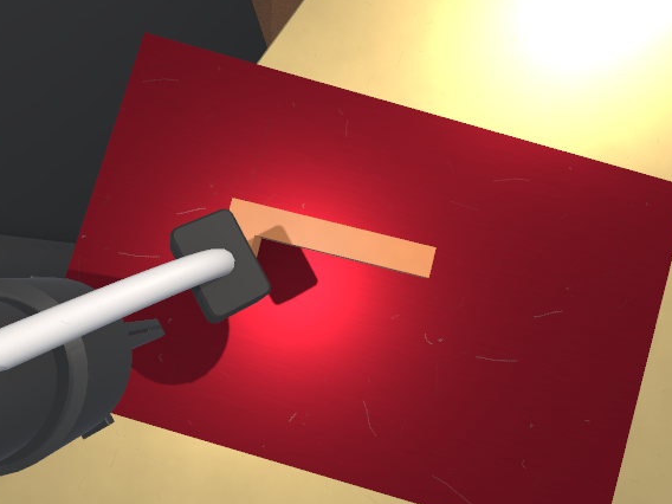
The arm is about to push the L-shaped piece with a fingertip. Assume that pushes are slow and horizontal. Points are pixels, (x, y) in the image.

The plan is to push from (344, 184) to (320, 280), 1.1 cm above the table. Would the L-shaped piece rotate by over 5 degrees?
Yes.
